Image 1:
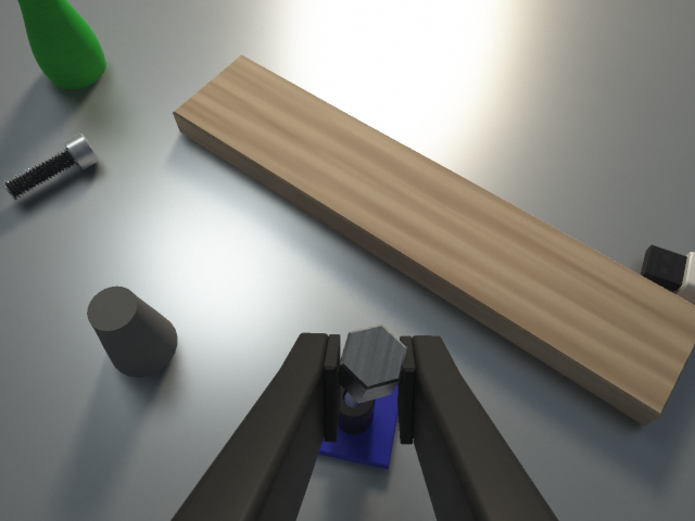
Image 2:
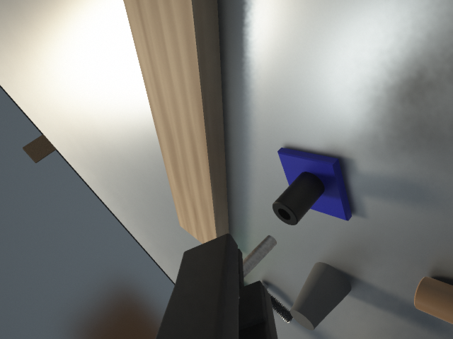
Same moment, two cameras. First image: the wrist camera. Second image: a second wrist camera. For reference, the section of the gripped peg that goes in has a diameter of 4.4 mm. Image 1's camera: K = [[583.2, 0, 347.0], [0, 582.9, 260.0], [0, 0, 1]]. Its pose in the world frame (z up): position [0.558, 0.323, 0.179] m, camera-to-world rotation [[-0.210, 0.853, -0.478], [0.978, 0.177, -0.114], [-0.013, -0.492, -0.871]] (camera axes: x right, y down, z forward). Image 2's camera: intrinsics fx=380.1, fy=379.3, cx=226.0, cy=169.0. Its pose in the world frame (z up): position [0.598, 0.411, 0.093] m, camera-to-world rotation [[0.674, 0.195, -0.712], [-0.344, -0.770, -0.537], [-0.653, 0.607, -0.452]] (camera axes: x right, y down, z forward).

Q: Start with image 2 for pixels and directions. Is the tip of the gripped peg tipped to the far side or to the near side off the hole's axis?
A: far side
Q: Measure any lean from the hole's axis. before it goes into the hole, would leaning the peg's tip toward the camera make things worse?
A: no
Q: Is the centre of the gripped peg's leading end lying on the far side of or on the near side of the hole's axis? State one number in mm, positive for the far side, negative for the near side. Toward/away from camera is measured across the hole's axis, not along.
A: -3.4
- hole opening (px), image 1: [353, 396]
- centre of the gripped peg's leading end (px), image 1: [353, 398]
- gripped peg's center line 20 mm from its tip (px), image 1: [363, 378]
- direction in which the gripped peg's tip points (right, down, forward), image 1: [-0.10, 0.43, 0.90]
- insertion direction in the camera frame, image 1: [0.01, 0.49, 0.87]
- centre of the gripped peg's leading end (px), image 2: [271, 240]
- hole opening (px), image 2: [284, 214]
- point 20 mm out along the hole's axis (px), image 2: [251, 251]
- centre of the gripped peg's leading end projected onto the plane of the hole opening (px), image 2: [292, 216]
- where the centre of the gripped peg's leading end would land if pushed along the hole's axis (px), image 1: [353, 412]
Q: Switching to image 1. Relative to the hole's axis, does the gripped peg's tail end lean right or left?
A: right
